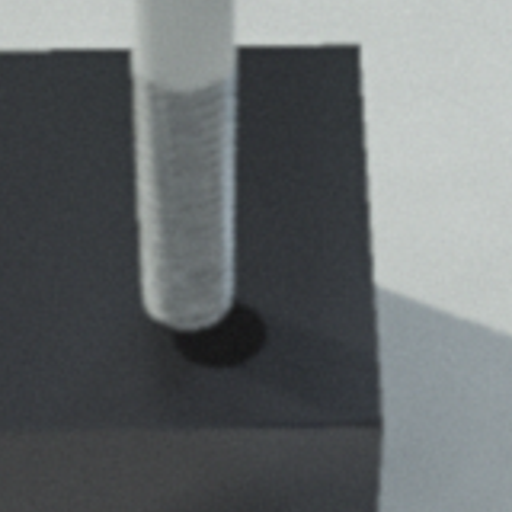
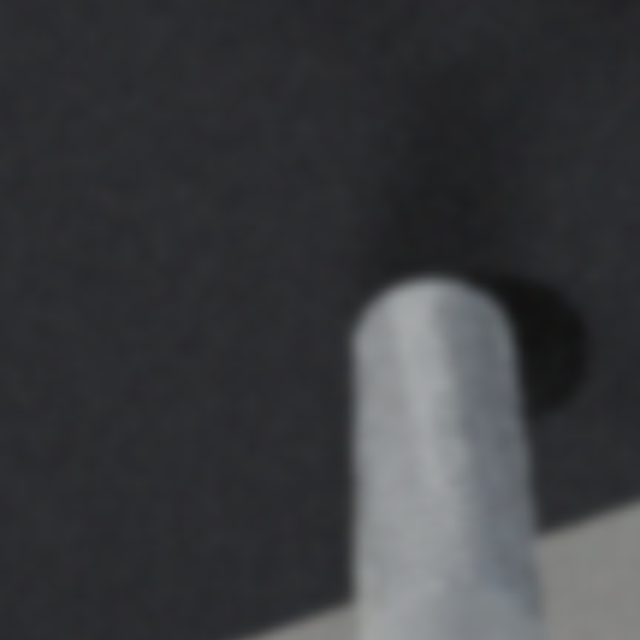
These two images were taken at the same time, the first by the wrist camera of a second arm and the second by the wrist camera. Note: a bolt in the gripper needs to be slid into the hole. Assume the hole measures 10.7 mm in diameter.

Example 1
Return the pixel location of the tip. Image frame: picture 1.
[187, 298]
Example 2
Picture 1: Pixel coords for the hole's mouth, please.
[220, 334]
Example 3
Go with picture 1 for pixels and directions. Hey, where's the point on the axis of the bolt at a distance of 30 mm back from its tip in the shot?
[184, 79]
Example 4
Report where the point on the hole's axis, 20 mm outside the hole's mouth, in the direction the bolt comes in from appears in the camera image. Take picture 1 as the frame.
[211, 195]
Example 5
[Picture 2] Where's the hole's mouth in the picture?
[505, 350]
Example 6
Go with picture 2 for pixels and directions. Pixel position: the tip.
[432, 348]
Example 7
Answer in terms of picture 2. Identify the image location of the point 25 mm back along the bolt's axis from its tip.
[448, 581]
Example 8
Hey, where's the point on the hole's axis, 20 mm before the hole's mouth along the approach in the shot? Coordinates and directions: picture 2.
[507, 528]
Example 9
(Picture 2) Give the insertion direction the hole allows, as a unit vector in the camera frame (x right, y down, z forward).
[0.04, -0.33, 0.94]
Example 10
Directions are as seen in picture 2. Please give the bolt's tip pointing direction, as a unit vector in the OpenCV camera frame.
[-0.01, -0.33, 0.94]
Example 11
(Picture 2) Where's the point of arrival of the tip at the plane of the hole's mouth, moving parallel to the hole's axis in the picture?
[433, 328]
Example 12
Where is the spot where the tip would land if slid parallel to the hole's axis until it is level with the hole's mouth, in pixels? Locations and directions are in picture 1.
[188, 314]
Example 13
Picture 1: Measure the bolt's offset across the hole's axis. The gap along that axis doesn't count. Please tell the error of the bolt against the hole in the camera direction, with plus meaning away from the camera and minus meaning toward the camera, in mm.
+3.4 mm
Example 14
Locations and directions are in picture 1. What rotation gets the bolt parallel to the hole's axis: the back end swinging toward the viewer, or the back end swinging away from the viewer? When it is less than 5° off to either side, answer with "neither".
neither
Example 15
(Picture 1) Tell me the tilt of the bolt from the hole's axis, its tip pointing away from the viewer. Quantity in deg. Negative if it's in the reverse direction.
1
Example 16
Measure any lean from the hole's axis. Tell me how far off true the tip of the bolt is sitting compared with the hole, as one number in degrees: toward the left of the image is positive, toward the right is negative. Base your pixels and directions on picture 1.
3°
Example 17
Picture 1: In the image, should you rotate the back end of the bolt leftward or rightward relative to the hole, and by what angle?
Leftward, 3°
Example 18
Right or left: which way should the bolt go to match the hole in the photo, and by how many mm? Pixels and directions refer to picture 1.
Right, 3.4 mm
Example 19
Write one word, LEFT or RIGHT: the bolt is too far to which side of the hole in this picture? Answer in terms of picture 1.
LEFT
